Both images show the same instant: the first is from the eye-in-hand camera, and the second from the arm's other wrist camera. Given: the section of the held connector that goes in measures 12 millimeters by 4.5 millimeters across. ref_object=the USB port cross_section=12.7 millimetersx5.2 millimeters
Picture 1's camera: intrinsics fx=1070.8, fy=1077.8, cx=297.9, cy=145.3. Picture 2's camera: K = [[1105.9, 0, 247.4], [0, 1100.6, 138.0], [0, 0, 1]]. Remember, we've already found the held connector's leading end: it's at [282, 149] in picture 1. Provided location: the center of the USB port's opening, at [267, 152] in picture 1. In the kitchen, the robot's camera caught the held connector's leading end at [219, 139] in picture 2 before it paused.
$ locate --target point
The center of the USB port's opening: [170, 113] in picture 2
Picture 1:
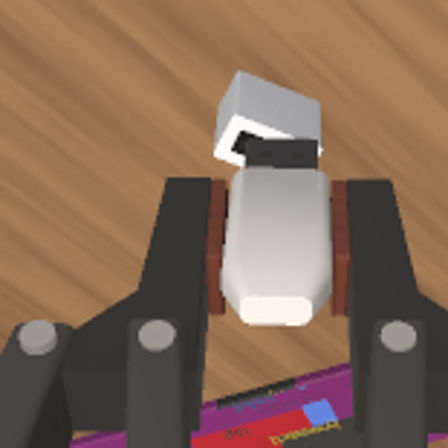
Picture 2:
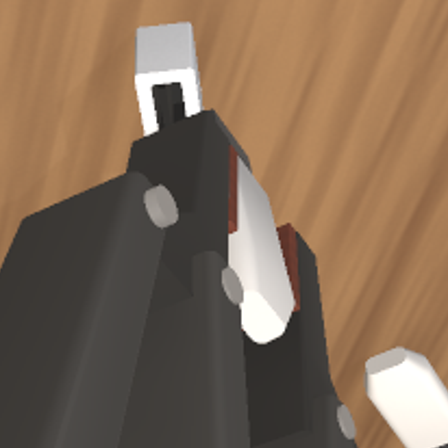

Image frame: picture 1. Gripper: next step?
Swing the held connector's back end 4.7° away from the viewer, pivoting on its tip. Twist it 24.0° clockwise, as seen from its back end. Move the held connector 2.6 mm to the left and 7.6 mm away from the viewer. Then guide it straight in.
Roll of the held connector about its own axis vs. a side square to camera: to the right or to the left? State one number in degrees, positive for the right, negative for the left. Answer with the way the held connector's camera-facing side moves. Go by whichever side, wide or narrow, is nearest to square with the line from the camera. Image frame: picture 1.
-1.4
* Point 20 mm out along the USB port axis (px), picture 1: [264, 222]
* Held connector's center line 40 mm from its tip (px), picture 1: [276, 298]
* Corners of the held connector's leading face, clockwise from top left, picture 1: [246, 136], [318, 138], [317, 161], [247, 159]
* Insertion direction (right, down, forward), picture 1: [0.00, -0.58, 0.82]
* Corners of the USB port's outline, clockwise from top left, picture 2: [150, 85], [181, 81], [190, 141], [160, 144]
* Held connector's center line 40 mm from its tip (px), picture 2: [253, 304]
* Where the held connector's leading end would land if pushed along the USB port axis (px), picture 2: [216, 105]
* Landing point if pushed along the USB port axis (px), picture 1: [283, 117]
